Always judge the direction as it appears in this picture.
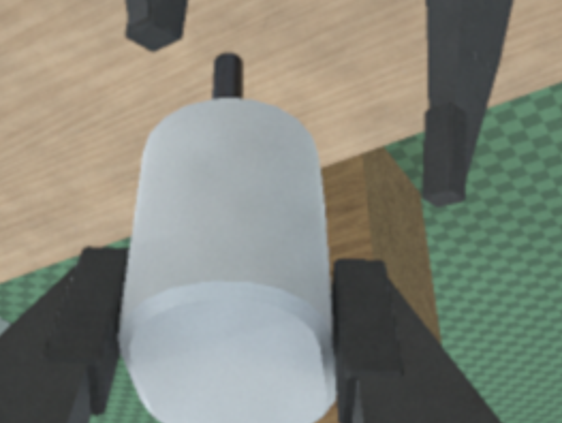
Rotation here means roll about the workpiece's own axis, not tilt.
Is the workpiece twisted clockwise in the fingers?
no

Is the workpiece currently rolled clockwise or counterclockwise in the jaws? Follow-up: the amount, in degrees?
counterclockwise, 9°

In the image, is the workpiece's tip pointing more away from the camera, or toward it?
away
